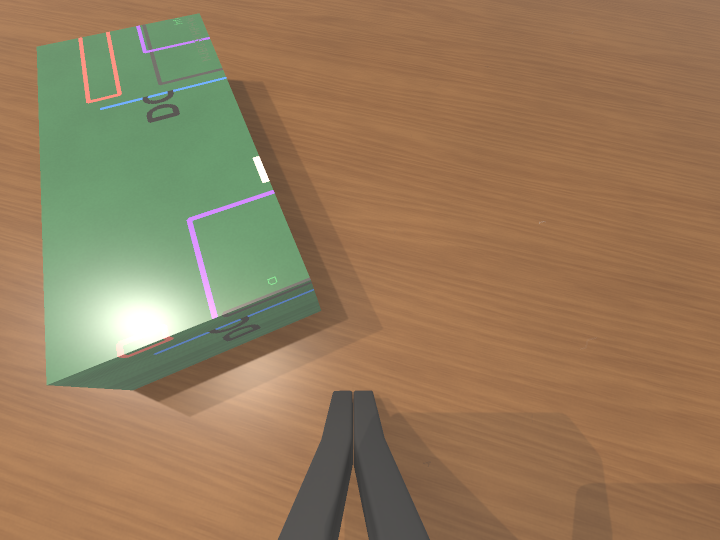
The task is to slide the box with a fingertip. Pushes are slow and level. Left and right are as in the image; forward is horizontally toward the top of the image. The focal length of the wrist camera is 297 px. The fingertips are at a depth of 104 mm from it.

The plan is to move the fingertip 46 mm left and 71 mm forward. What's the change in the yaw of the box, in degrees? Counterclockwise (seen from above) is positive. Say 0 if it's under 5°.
6

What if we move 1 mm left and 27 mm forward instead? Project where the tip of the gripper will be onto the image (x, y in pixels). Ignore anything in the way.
[351, 326]

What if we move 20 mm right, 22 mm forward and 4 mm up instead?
[408, 339]
